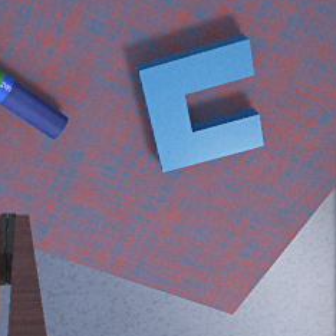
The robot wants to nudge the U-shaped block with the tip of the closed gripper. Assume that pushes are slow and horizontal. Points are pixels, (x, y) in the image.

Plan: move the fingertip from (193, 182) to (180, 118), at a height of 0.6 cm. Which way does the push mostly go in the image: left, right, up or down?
up

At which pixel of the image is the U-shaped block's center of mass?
(195, 107)

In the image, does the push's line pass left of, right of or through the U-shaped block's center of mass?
Left of it

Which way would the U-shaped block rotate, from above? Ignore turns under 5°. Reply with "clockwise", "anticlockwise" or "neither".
clockwise
